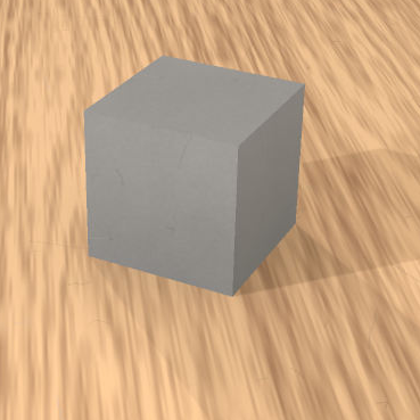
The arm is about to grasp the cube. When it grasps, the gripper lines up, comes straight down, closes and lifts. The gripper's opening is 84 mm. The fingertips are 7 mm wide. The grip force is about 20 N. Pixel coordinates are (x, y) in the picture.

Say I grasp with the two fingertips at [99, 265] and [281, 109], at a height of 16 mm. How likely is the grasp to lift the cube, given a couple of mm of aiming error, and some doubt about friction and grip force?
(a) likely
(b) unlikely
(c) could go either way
a
